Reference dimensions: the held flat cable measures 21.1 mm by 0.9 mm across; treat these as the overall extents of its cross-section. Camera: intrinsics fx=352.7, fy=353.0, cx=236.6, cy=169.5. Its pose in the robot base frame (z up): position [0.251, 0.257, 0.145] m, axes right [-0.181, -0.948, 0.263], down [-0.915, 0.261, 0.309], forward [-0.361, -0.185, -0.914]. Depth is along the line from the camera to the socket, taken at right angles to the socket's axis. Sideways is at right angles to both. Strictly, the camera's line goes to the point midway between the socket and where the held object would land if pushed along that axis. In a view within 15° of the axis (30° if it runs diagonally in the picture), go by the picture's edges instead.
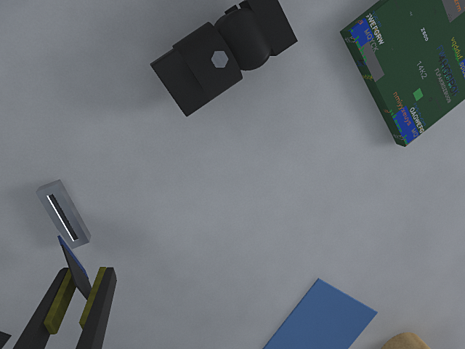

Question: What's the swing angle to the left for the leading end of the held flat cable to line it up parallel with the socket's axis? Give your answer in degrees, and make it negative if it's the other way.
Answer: -21
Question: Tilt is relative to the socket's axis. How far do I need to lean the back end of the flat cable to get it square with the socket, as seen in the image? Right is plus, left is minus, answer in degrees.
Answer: -21°
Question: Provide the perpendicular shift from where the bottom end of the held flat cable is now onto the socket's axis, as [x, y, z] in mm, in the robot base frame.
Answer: [9.6, 0.6, 0.0]
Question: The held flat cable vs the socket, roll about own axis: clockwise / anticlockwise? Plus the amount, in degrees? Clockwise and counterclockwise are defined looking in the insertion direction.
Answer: 1° anticlockwise
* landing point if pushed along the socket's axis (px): [73, 237]
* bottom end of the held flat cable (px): [69, 248]
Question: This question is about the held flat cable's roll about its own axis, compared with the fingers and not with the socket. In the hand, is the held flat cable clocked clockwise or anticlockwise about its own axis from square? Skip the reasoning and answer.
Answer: anticlockwise
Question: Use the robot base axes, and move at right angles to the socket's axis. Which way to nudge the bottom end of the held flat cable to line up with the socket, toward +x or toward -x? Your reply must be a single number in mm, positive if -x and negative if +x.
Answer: -9.6
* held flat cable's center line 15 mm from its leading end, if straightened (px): [62, 269]
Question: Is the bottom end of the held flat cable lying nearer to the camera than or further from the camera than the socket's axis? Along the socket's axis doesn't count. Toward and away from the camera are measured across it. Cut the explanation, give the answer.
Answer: further
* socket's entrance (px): [63, 218]
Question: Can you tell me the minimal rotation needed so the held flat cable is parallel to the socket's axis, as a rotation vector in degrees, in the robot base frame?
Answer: [-17, 12, 0]
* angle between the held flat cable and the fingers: 34°
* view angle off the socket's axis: 27°
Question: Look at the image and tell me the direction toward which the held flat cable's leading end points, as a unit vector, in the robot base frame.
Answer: [0.20, 0.29, -0.94]
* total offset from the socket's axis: 9.6 mm
